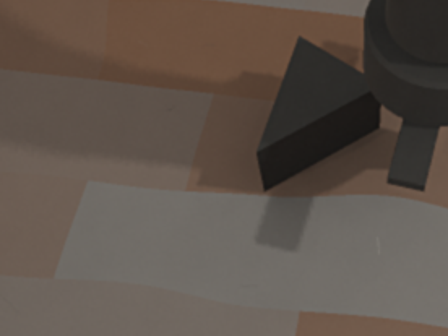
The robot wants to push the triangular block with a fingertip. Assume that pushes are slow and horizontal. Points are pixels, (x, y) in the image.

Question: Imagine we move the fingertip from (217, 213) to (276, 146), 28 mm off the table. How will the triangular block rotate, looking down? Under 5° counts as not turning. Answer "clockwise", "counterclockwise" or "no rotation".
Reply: no rotation
